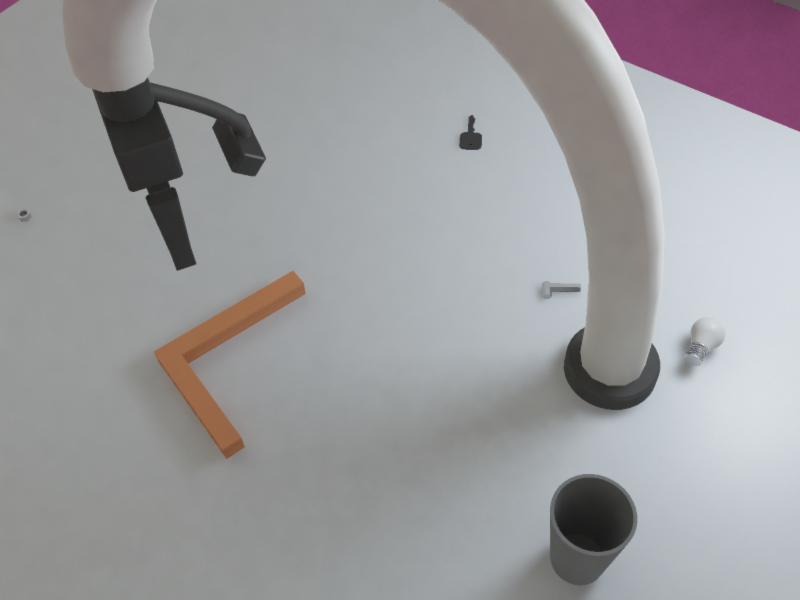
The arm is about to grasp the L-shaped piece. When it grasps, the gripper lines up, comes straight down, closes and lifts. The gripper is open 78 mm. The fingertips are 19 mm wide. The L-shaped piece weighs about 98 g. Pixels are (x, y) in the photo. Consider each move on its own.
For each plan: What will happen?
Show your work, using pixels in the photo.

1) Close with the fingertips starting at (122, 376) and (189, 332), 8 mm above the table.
Way in: a finger hits the L-shaped piece at (191, 330).
Answer: A finger hits the L-shaped piece on the way in.

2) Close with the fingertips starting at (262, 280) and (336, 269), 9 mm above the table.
Way in: clear.
The fingers overlap it by 11 mm from their tips.
They only catch its edge, so the first finger pushes it aside.
Answer: A finger catches its edge, and pushes it aside.

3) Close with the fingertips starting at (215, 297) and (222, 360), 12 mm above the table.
Way in: clear.
The fingers overlap it by 8 mm from their tips.
Width at the pads: 30 mm
Once gripped, the pads press on it head-on.
Weight: about 98 g
Center of mass: (220, 354), 31 mm horizontally from the middle of where it's gripped
The pads can hold that.
Answer: It's held firmly, and lifts cleanly.

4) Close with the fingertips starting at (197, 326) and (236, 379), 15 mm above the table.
Way in: clear.
The fingers overlap it by 4 mm from their tips.
Width at the pads: 19 mm
Once gripped, the pads press on it head-on.
Weight: about 98 g
Center of mass: (220, 354), 27 mm horizontally from the middle of where it's gripped
The pads can hold that.
Answer: It's held firmly, and lifts cleanly.

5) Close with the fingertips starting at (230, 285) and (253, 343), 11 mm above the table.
Way in: clear.
The fingers overlap it by 9 mm from their tips.
Width at the pads: 24 mm
Once gripped, the pads press on it head-on.
Weight: about 98 g
Center of mass: (220, 354), 50 mm horizontally from the middle of where it's gripped
The pads can hold that.
Answer: It's held firmly, and lifts cleanly.

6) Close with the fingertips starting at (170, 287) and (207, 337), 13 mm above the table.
Way in: a finger hits the L-shaped piece at (214, 329).
Answer: A finger hits the L-shaped piece on the way in.
